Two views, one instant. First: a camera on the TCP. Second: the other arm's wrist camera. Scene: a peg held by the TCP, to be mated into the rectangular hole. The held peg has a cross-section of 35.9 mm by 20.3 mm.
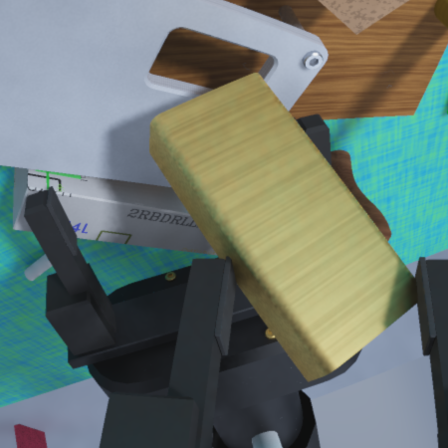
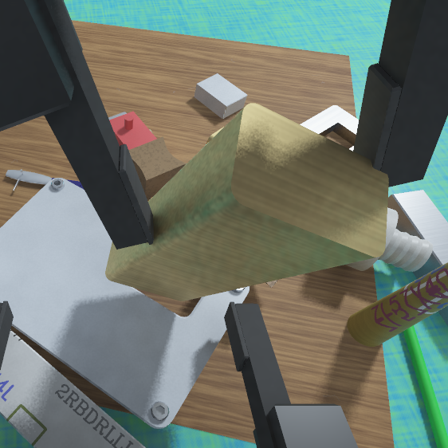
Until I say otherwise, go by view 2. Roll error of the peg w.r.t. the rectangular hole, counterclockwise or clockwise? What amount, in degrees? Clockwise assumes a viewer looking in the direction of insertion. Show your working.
Across its tip, its midline runs from (146, 291) to (156, 243)
Matched to the rectangular hole, that would run from (137, 286) to (165, 248)
So it's rolled about 25° counterclockwise
=> Counterclockwise, 25°

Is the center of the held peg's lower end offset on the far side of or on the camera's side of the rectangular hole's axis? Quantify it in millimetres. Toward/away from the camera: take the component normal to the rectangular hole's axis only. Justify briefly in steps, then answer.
View 2: tip at (151, 267), rectangular hole at (162, 278)
View 1: tip at (204, 113), rectangular hole at (212, 70)
Let g be the gap along the axis, d the offset away from view 2's camera, and s the offset to the right in view 2
s ≈ -5.2 mm
In view 2 it looks 3.5 mm out along the axis: 0.49 g + 0.87 d + 0.03 s = 3.5
In view 1 it looks 10.8 mm out along the axis: 0.63 g - 0.73 d + 0.25 s = 10.8
Solving: g = 14.6 mm, d = -4.0 mm
=> Camera's side, 4.0 mm

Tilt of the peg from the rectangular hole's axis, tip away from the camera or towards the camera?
Away

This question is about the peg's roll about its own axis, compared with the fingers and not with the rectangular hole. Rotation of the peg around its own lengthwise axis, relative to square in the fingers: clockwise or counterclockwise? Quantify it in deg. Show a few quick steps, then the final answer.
Across its tip, its midline runs from (146, 291) to (156, 243)
Square in the fingers, that would run from (156, 292) to (147, 242)
So it's rolled about 23° clockwise
=> Clockwise, 23°

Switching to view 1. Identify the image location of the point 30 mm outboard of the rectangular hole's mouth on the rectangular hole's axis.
(235, 138)

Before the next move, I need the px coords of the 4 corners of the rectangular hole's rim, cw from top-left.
(173, 27), (279, 60), (246, 108), (144, 84)

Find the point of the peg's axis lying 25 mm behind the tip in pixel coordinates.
(251, 179)

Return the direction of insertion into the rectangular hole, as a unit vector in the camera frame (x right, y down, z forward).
[-0.34, -0.81, 0.48]

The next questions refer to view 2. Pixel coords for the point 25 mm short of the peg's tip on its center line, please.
(181, 251)

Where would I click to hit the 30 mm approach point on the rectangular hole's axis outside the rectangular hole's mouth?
(171, 238)

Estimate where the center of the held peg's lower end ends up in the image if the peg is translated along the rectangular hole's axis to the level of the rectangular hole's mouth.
(149, 284)

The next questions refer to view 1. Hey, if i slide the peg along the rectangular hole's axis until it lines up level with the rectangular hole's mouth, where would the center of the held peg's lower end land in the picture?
(195, 82)
